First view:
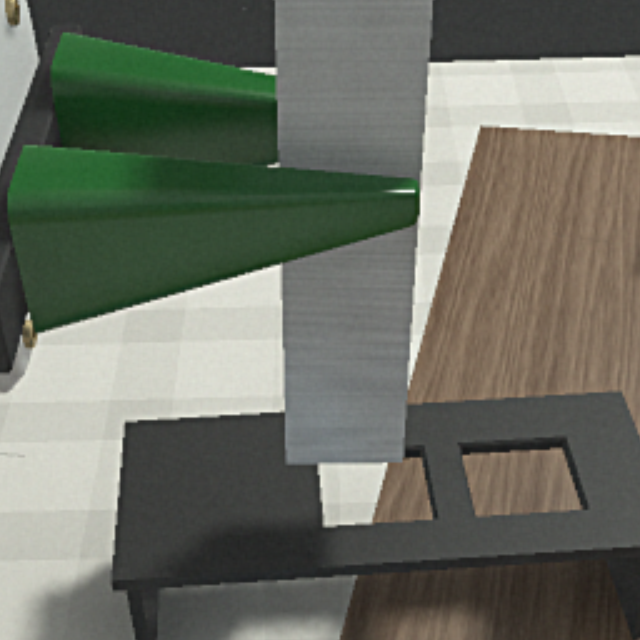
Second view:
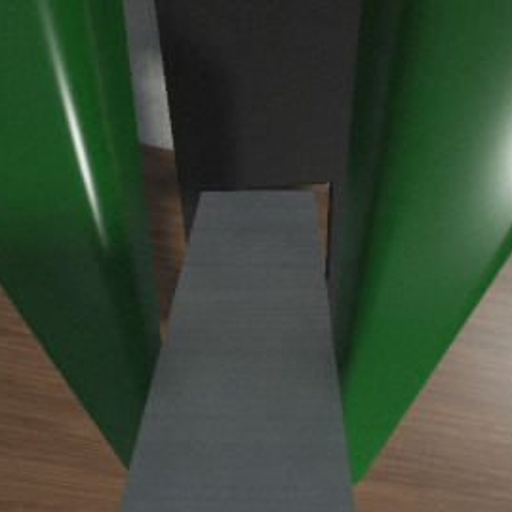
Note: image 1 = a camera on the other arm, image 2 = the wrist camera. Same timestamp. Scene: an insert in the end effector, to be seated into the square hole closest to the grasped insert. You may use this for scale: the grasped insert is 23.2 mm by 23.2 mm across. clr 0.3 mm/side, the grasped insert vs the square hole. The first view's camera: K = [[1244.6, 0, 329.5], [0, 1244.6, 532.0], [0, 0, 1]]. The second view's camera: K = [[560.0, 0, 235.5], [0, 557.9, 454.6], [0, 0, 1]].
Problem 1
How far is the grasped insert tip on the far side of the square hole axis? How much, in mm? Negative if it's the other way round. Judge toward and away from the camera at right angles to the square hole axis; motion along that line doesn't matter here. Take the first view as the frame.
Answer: -7.0

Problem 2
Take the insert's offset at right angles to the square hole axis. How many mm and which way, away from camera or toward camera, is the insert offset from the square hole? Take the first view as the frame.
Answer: 7.0 mm toward the camera.

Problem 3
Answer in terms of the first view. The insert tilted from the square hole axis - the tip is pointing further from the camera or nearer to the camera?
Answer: Further

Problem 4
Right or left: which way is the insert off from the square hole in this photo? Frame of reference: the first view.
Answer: It's off to the left.

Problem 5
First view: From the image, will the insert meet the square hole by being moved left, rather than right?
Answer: No

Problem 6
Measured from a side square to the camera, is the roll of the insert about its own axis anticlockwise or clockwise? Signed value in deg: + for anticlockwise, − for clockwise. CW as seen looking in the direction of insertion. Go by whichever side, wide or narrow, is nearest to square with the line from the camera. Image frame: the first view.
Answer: 2.5
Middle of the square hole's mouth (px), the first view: [374, 484]
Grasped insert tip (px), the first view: [342, 425]
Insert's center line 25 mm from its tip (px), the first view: [344, 325]
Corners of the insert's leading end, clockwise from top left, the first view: [286, 389], [395, 388], [402, 462], [286, 464]
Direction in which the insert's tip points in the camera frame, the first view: [-0.01, 0.70, 0.72]
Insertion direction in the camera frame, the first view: [0.02, 0.73, 0.68]
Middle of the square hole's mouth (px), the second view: [281, 236]
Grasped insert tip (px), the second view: [257, 245]
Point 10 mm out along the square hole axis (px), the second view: [284, 252]
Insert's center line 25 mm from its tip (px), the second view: [254, 302]
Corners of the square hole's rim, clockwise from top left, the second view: [232, 191], [330, 184], [326, 277], [238, 282]
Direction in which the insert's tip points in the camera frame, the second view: [0.05, -0.70, 0.71]
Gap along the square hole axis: 22.2 mm
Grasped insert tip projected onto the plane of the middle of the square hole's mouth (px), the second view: [255, 209]
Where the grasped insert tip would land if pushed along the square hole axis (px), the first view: [344, 505]
